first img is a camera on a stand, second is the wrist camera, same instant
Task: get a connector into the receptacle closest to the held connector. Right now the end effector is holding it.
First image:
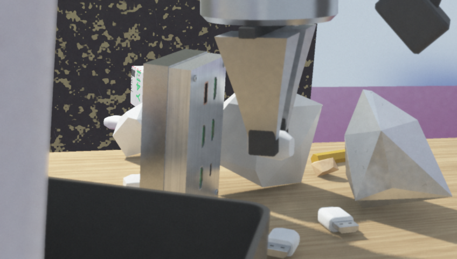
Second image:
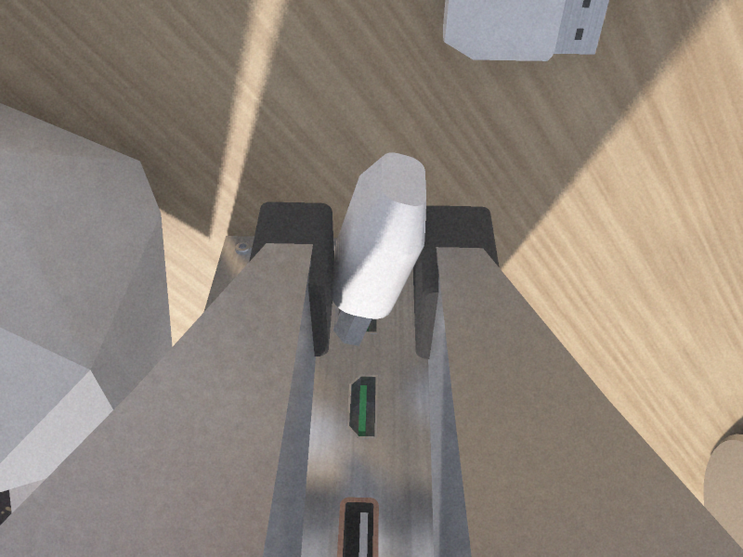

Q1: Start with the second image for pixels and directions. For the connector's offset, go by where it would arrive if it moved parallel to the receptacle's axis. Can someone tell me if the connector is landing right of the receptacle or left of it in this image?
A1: It's landing left of it.

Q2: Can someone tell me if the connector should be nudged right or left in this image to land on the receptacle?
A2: It should be nudged right.

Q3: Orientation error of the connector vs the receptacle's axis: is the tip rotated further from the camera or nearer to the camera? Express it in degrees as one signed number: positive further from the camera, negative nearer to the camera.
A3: +4

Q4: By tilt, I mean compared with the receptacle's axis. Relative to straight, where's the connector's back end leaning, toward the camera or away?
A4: It's leaning toward the camera.

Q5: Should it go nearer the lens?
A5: No

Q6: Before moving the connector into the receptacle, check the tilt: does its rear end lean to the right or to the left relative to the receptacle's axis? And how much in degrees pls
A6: right, 16°
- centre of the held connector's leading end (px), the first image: (248, 140)
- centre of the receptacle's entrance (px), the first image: (203, 136)
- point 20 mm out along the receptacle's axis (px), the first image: (234, 140)
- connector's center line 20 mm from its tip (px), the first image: (276, 144)
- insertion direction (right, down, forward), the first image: [-0.95, -0.14, 0.28]
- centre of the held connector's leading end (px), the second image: (347, 311)
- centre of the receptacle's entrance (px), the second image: (362, 405)
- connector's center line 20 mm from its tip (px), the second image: (382, 229)
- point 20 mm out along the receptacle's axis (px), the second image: (363, 340)
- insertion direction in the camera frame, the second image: [-0.01, 0.73, 0.69]
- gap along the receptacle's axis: 28 mm
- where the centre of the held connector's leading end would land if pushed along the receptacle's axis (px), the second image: (349, 408)
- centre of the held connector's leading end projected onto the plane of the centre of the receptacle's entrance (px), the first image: (205, 133)

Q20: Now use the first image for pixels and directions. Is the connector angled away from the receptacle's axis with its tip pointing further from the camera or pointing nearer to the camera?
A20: further

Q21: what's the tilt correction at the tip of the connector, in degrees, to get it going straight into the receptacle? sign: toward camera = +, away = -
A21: +16°

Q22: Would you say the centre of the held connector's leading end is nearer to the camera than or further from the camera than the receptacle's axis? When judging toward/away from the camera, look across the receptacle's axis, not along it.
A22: further

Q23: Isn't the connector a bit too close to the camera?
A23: No

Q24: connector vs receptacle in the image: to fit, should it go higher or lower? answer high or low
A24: low

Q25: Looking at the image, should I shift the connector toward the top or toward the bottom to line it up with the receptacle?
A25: Shift it toward the bottom of the image.
